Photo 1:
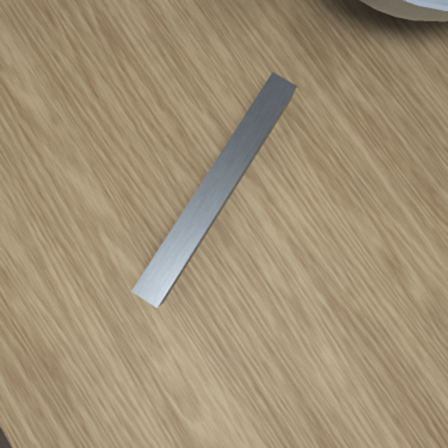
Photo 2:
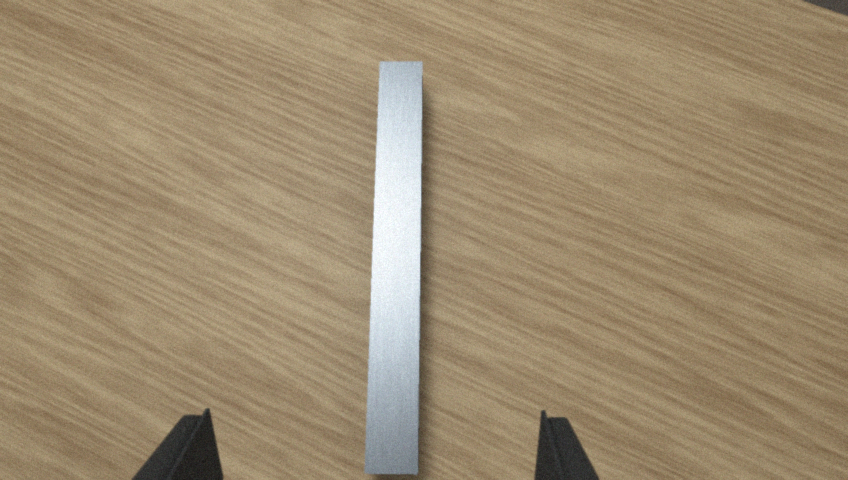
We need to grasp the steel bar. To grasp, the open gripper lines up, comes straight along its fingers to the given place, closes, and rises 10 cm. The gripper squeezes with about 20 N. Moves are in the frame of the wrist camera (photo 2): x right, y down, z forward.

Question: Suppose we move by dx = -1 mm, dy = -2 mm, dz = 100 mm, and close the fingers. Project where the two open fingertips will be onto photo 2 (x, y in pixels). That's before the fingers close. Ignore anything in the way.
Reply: [317, 335] and [477, 336]

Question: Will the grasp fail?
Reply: No.

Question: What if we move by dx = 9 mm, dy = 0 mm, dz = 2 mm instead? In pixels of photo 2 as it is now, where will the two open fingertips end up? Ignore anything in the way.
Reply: [270, 439] and [584, 441]

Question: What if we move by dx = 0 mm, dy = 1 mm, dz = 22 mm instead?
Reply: [255, 411] and [516, 412]
